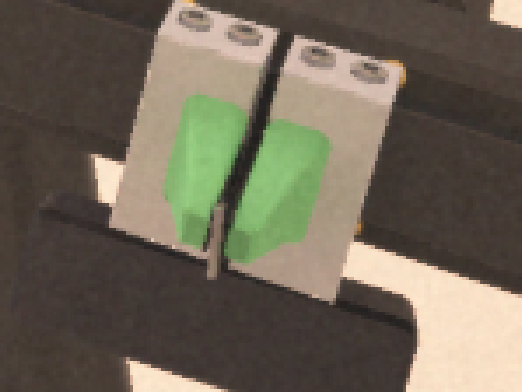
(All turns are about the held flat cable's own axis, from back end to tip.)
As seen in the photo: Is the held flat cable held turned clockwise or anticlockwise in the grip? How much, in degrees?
10 degrees anticlockwise

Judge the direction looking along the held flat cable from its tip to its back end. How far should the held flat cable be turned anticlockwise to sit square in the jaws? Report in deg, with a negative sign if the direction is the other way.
-10

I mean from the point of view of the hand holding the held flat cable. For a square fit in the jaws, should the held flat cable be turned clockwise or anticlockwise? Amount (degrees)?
10 degrees anticlockwise
